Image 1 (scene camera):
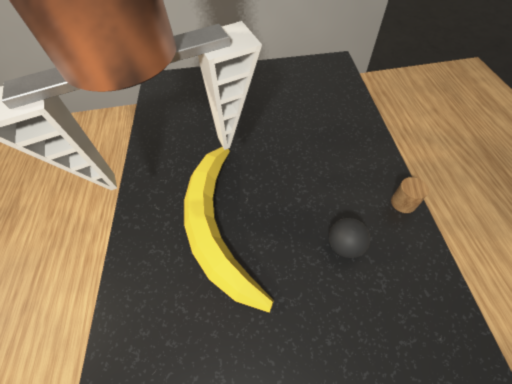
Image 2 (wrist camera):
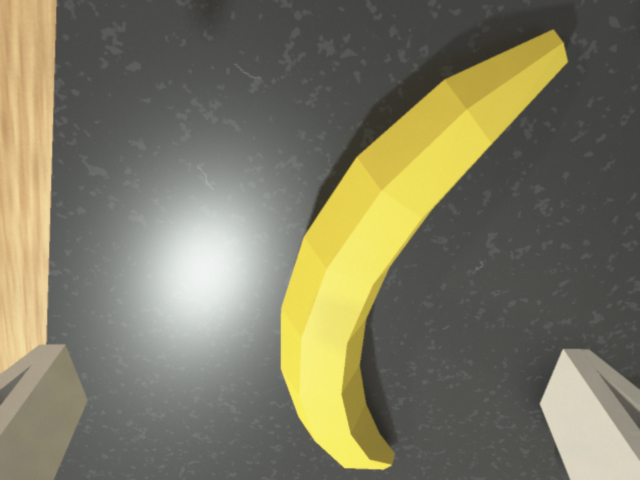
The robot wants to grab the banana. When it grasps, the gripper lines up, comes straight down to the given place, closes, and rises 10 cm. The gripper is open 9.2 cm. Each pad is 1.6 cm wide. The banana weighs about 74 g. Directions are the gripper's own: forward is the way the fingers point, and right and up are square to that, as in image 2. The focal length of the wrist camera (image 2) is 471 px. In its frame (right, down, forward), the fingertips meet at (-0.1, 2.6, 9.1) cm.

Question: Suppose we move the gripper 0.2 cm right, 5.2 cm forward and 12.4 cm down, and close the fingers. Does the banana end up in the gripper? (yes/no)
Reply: no
